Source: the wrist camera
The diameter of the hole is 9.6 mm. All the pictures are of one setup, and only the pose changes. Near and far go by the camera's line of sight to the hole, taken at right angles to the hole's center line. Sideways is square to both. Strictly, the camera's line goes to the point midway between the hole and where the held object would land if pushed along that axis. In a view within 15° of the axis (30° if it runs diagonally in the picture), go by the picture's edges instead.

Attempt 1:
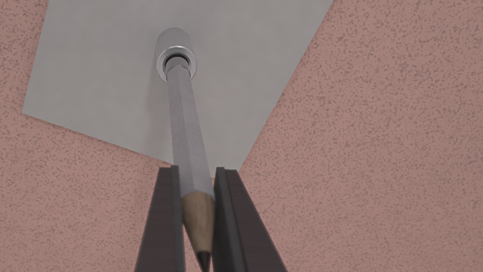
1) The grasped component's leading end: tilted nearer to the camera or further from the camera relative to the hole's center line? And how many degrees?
0°

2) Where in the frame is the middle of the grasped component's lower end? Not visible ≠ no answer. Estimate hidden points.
[177, 67]

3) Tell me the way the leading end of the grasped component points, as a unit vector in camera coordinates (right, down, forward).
[-0.02, -0.52, 0.85]

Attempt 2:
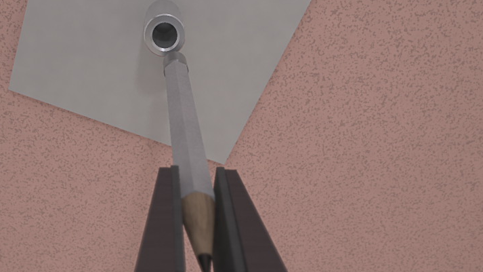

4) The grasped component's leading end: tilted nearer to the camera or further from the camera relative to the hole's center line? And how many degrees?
1° nearer

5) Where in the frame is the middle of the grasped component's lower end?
[174, 62]

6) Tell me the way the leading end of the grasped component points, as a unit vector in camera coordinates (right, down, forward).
[-0.03, -0.54, 0.84]

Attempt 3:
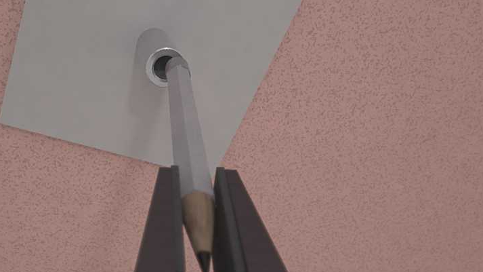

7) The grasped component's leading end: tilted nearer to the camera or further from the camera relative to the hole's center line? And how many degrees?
5° further

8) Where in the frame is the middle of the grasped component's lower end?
[177, 67]

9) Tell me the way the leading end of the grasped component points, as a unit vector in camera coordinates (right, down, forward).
[-0.02, -0.52, 0.85]

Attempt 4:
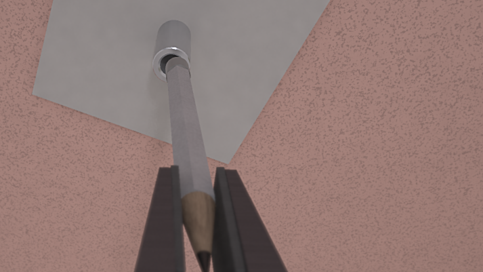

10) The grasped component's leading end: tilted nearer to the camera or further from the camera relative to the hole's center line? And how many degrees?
8° further

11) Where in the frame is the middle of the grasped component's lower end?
[177, 67]

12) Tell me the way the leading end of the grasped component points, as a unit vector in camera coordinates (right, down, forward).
[-0.02, -0.52, 0.85]

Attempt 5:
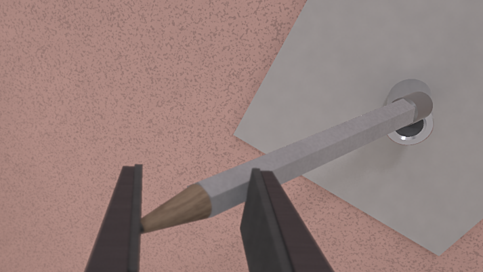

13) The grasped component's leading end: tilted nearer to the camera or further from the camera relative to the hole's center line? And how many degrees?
8° further

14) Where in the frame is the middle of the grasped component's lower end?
[419, 104]

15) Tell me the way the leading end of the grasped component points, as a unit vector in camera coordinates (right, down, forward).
[0.79, -0.31, 0.52]

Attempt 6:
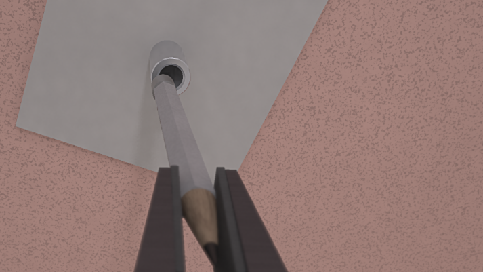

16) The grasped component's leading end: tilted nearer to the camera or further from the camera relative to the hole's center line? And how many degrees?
2° further

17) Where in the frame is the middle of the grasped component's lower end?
[162, 85]

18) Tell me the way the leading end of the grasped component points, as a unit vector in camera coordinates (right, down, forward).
[-0.08, -0.45, 0.89]

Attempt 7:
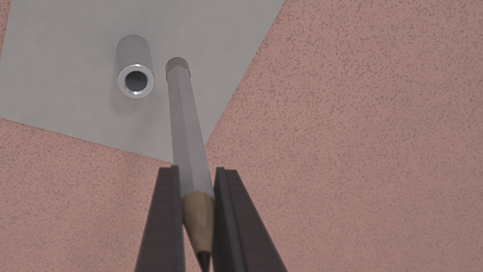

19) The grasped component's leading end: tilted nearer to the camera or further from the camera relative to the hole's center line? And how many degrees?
10° further

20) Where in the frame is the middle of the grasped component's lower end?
[177, 67]

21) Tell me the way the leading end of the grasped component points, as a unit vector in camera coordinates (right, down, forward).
[-0.02, -0.52, 0.85]

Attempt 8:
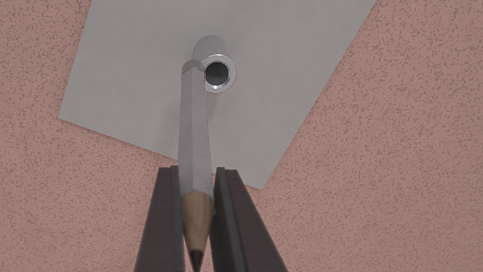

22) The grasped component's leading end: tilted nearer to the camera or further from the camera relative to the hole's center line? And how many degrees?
1° further

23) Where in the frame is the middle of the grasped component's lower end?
[193, 70]

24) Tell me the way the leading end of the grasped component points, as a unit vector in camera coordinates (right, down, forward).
[0.05, -0.51, 0.86]
